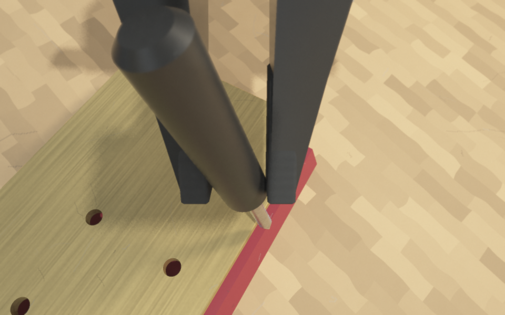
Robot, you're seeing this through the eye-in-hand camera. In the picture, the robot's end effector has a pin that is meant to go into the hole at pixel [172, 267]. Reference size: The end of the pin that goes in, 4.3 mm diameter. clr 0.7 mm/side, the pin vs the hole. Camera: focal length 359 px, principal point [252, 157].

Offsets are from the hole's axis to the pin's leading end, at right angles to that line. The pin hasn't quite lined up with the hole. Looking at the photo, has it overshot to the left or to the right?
It has overshot to the right.
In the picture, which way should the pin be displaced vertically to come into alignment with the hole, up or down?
Down
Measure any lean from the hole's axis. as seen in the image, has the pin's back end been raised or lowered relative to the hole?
it's been raised.
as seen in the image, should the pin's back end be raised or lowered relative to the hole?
it should be lowered.
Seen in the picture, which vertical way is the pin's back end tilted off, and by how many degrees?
Up, 2°
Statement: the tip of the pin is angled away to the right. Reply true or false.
true
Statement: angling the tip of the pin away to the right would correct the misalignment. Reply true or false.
false
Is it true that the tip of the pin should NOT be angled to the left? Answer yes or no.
no
